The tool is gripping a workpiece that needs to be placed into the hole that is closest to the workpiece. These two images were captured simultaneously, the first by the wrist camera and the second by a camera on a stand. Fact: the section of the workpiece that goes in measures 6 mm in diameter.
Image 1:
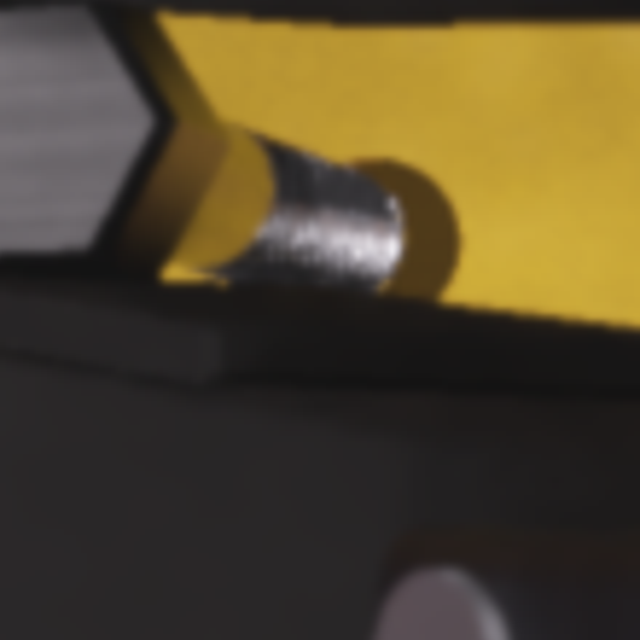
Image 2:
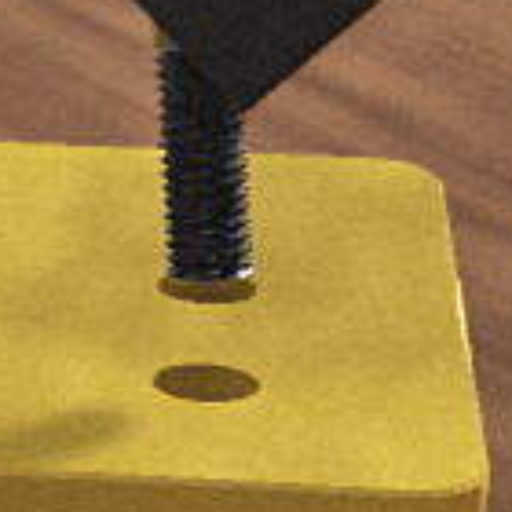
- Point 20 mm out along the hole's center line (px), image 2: (222, 100)
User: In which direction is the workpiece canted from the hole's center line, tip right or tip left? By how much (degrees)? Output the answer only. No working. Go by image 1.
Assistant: Right, 7°
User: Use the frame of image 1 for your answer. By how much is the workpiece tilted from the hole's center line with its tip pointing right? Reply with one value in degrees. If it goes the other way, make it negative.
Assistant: 7
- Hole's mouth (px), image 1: (374, 240)
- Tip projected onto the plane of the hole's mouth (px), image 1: (371, 237)
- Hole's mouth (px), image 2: (205, 382)
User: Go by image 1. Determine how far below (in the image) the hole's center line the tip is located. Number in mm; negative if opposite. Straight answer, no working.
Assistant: 0
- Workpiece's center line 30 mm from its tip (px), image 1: (48, 140)
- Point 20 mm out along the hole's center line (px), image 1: (269, 245)
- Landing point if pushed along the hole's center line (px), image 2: (204, 381)
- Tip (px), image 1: (334, 238)
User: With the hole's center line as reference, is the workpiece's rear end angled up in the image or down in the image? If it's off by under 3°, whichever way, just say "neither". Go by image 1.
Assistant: Up
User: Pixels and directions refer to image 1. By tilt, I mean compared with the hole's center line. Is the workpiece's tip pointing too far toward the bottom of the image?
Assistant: Yes
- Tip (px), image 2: (210, 276)
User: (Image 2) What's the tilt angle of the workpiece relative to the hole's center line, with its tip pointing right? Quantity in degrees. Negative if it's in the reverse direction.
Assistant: 6
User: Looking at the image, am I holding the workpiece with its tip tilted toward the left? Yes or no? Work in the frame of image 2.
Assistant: No
